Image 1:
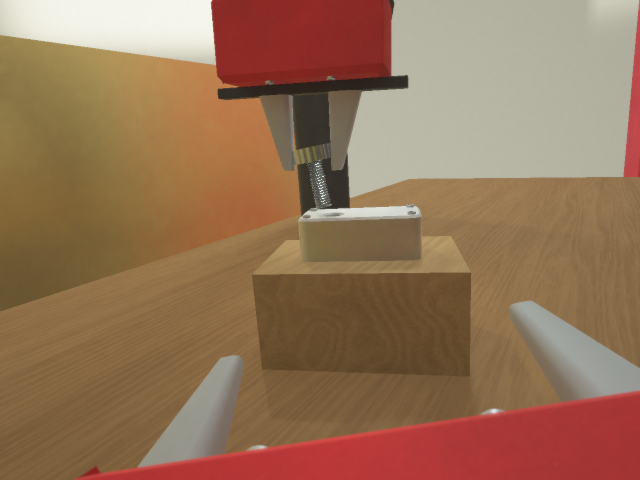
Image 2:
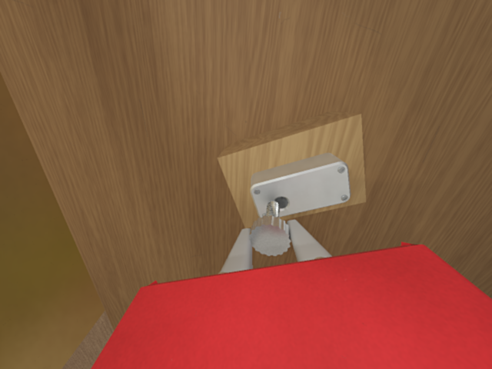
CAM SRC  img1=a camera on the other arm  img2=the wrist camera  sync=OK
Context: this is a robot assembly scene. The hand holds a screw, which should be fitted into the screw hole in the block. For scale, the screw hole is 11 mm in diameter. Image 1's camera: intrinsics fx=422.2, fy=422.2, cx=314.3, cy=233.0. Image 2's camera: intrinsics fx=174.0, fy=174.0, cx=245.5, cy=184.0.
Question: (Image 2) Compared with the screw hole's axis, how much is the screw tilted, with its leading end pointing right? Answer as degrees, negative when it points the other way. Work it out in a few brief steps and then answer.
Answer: Leading end at (273, 206)
30 mm back along its center line: (270, 233)
If it were straight, that would be at (277, 232)
The difference has a component of 7.1 px left
At about 1.66 px/mm, that's 7.1 / 1.66 = 4.3 mm
Its back end leans asin(4.3 / 30) = 8° that way, so its leading end points right
Answer: 8

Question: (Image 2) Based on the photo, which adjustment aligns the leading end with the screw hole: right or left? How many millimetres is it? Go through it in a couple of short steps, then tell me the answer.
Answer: Leading end at (273, 206), screw hole at (281, 203)
Gap along the axis ≈ 4.6 mm
Pushed straight in, it lands at (272, 203)
Its miss has a component of 8.1 px left
Scale that way ≈ 1.29 px/mm
Offset = 8.1 / 1.29 = 6.3 mm
Answer: right, 6.3 mm

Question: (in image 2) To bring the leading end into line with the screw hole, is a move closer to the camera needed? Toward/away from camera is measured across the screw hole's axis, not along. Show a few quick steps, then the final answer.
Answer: Image 2: leading end at (273, 206), screw hole at (281, 203)
Image 1: leading end at (323, 206), screw hole at (333, 214)
Let g be the gap along the axis, d the offset away from image 2's camera, and s the offset to the right in image 2
s ≈ -6.3 mm
In image 2 it looks 0.7 mm out along the axis: 0.53 g + 0.85 d + 0.04 s = 0.7
In image 1 it looks 5.1 mm out along the axis: 0.98 g - 0.17 d - 0.04 s = 5.1
Solving: g = 4.6 mm, d = -1.8 mm
Answer: no
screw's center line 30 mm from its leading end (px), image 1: (313, 158)
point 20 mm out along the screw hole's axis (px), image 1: (331, 181)
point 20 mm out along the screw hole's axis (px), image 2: (284, 218)
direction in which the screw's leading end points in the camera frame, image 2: [0.20, -0.44, 0.88]
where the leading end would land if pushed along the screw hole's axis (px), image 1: (324, 214)
